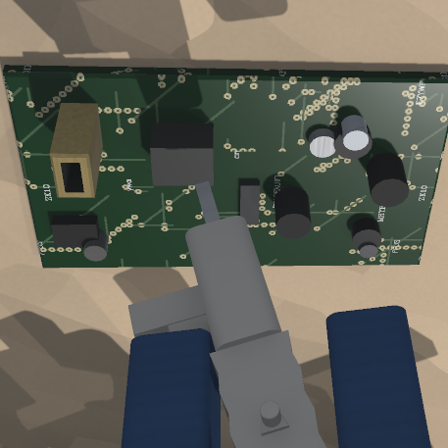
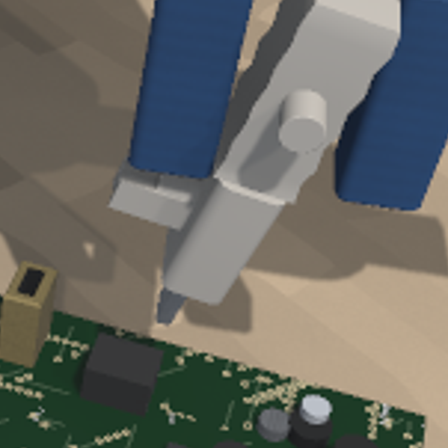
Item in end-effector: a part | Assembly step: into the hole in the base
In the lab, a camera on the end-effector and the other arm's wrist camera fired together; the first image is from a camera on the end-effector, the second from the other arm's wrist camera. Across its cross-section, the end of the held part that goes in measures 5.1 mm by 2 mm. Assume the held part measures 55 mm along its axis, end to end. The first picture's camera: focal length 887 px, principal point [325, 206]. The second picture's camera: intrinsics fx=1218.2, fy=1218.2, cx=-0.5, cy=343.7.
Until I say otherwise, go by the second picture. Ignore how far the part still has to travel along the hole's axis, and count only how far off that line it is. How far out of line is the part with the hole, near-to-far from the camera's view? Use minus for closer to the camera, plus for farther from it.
-4 mm
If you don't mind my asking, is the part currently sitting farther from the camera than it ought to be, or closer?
closer
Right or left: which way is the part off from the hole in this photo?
It's off to the right.
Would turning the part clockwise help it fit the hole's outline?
Yes.
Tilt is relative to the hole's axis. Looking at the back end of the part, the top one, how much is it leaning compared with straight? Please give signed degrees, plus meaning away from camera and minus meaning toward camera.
-7°
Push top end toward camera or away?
away
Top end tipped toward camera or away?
toward
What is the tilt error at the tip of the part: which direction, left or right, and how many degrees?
Left, 12°
